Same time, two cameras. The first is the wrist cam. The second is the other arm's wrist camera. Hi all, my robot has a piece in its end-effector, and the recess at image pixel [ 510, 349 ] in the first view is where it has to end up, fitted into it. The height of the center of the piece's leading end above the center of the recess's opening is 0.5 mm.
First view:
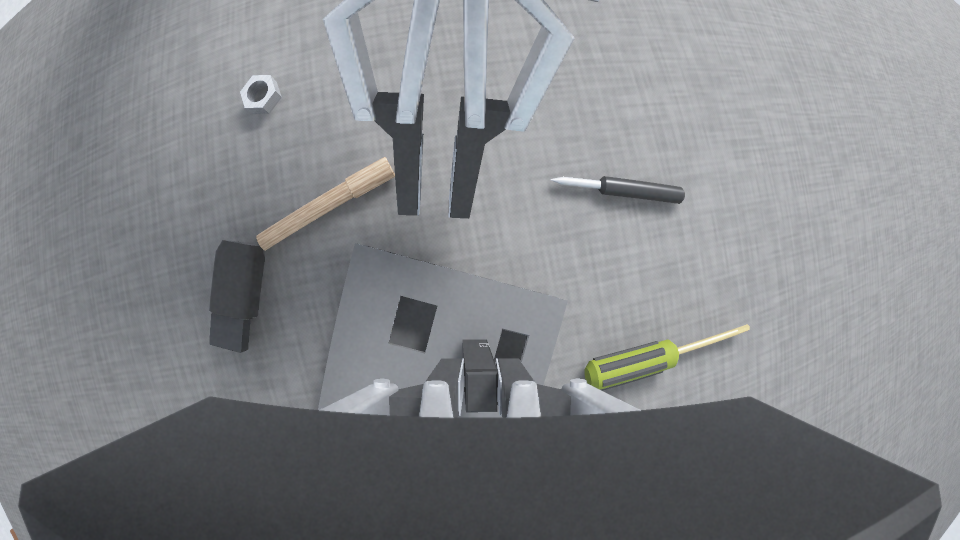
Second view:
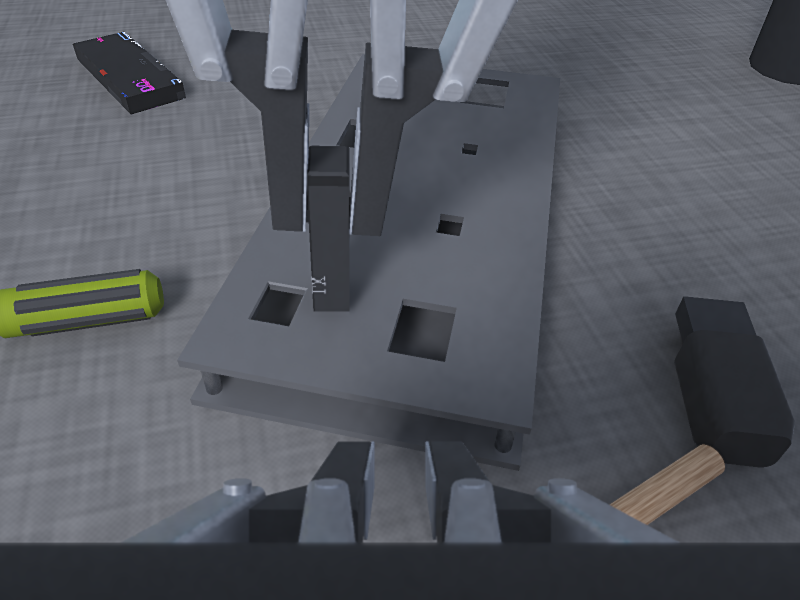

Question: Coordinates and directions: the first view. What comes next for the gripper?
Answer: Tilt the piece's rear end 2 degrees up in the image, pivoting on its leading end. Roll it 15 degrees clockwise, as seen from its rear end. Shift the piece 16.5 mm right and 1.9 mm up in the image. Then guide it straight in.
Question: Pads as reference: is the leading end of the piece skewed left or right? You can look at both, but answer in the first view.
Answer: left
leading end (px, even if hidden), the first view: (474, 355)
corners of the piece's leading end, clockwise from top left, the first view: (464, 340), (485, 340), (484, 368), (464, 369)
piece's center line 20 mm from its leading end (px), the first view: (477, 368)
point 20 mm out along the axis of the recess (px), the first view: (518, 360)
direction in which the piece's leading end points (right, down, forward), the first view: [-0.06, -0.06, 1.00]
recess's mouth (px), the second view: (278, 303)
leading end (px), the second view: (332, 296)
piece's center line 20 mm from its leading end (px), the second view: (330, 246)
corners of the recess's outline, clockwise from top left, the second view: (269, 282), (305, 289), (288, 325), (250, 318)
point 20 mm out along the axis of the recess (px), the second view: (271, 254)
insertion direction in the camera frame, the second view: [-0.03, 0.71, 0.70]
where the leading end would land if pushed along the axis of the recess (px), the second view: (332, 298)
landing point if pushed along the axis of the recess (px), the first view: (474, 354)
